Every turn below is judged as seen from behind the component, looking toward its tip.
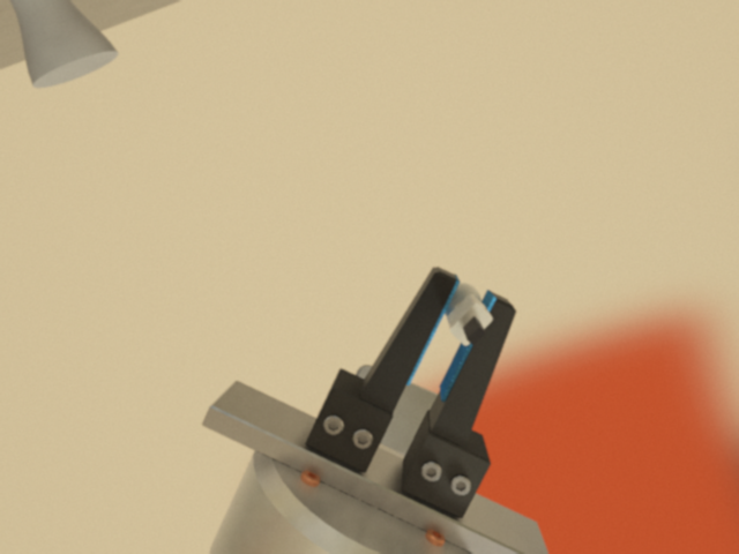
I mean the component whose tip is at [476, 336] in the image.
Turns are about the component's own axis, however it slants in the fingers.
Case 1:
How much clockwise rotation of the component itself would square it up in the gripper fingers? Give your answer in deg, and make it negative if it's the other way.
18
